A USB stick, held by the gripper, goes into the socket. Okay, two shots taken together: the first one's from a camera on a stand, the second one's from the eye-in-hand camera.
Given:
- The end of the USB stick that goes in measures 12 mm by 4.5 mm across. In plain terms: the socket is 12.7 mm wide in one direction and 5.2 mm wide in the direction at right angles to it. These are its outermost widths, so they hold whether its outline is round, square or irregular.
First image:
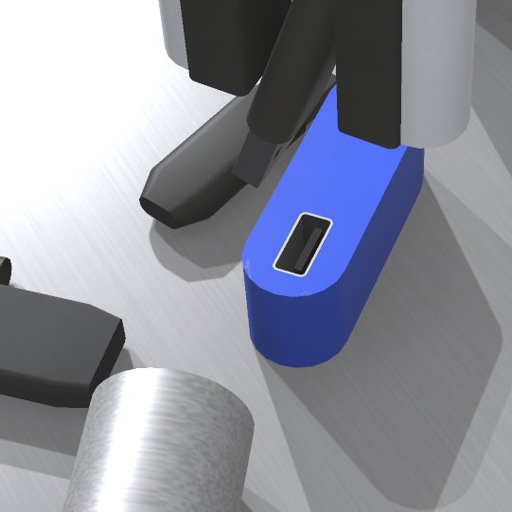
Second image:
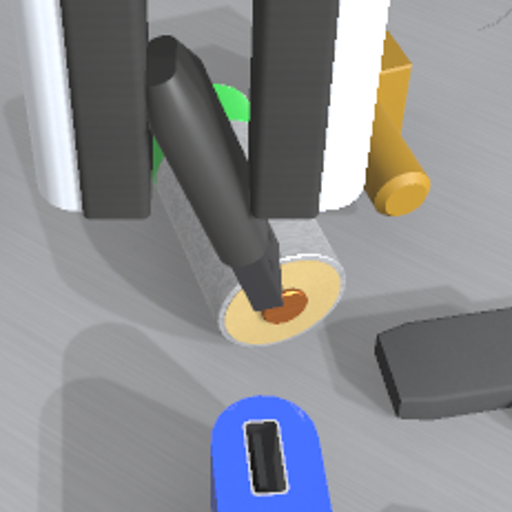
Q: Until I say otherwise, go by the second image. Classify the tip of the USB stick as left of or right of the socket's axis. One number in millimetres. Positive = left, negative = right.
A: 1.5
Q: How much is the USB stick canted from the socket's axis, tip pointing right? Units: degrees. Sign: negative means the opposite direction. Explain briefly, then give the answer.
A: Tip at (267, 277)
30 mm back along its center line: (201, 145)
If it were straight, that would be at (275, 134)
The difference has a component of 73.3 px left
At about 7.59 px/mm, that's 73.3 / 7.59 = 9.7 mm
Its back end leans asin(9.7 / 30) = 19° that way, so its tip points right
Final answer: 19
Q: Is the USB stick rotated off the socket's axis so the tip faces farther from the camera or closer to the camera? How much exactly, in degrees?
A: 3 deg farther
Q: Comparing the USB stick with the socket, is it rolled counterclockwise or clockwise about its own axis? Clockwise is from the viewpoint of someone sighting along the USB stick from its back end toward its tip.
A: clockwise
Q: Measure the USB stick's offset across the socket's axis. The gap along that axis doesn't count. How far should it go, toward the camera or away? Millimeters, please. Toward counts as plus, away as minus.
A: +11.0 mm
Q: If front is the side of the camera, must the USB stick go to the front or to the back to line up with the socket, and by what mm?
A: To the front, 11.0 mm.
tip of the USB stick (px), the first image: (263, 155)
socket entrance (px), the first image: (303, 244)
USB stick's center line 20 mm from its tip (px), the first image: (297, 74)
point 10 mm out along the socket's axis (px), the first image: (300, 204)
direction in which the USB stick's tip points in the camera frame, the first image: [-0.33, 0.47, 0.82]
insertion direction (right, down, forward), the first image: [-0.03, 0.61, 0.79]
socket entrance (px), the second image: (265, 456)
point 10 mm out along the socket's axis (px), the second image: (267, 423)
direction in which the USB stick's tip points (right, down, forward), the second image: [0.33, 0.67, 0.66]
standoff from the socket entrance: 32.2 mm
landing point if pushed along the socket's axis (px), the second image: (260, 397)
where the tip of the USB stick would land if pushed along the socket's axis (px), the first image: (274, 291)
